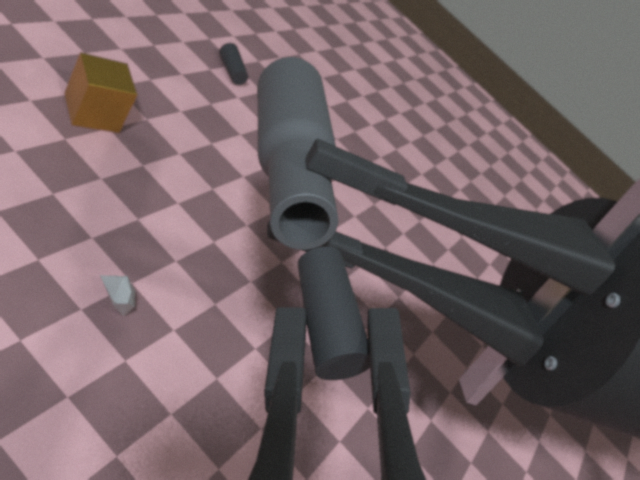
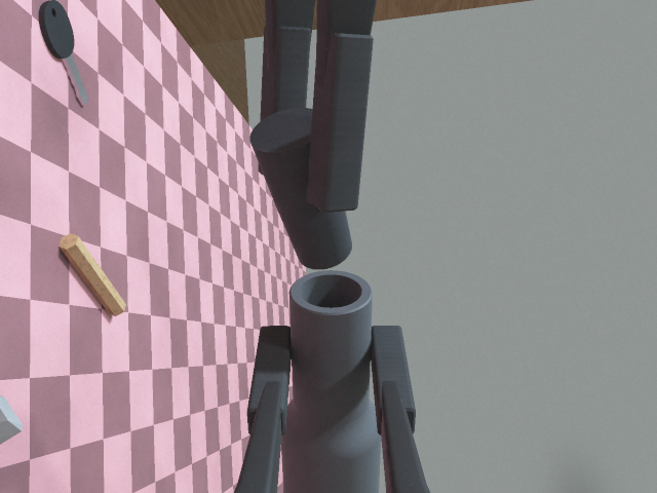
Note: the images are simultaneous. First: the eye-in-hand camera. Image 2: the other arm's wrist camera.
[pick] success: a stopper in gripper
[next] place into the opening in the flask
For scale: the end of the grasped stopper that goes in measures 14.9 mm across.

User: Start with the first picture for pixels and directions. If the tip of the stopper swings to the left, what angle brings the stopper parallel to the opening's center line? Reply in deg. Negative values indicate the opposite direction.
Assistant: -5
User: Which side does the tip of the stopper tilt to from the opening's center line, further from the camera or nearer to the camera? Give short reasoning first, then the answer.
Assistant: If it were straight, the stopper would be seen about 39° from end-on
It's seen about 57° from end-on
Its rear end leans 57 - 39 = 18° further from the camera, so its tip points nearer to the camera
Answer: Nearer
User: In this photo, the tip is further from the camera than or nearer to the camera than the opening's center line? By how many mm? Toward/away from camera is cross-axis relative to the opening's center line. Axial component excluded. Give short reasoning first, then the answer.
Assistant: The first picture: tip at (319, 260), opening at (304, 223)
The second picture: tip at (324, 249), opening at (330, 290)
Let g be the gap along the axis, d the offset away from the first picture's camera, and s the offset to the right in the first picture
s ≈ 3.2 mm
In the first picture it looks 11.3 mm out along the axis: 0.58 g + 0.82 d - 0.01 s = 11.3
In the second picture it looks 9.7 mm out along the axis: 0.85 g - 0.29 d - 0.45 s = 9.7
Solving: g = 14.4 mm, d = 3.7 mm
Answer: 3.7 mm further
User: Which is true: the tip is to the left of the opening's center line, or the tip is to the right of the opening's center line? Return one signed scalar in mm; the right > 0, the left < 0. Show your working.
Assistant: Tip at (319, 260), opening at (304, 223)
Gap along the axis ≈ 14.3 mm
Pushed straight in, it lands at (315, 231)
Its miss has a component of 10.3 px to the right
Scale that way ≈ 3.24 px/mm
Offset = 10.3 / 3.24 = 3.2 mm
Answer: 3.2
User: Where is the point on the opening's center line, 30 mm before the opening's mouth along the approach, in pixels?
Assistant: (311, 286)
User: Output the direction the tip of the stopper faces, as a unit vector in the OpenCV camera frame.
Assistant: [-0.19, -0.79, 0.58]
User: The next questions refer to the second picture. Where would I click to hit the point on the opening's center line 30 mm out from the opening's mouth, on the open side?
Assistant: (330, 180)
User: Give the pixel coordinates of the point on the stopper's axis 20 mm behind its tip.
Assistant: (304, 183)
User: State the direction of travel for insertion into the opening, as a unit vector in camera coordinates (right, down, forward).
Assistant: [0.00, 0.89, 0.46]
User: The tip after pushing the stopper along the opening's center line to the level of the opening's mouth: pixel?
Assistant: (325, 300)
